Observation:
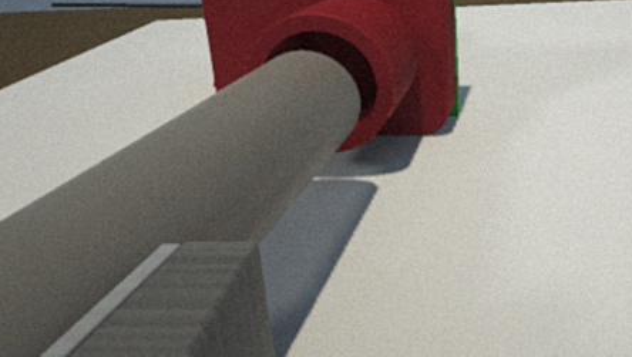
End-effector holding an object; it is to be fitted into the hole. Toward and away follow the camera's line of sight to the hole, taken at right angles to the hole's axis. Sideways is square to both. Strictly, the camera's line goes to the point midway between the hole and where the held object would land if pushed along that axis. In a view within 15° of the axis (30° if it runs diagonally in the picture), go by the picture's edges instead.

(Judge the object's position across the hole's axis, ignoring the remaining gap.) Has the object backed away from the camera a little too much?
No
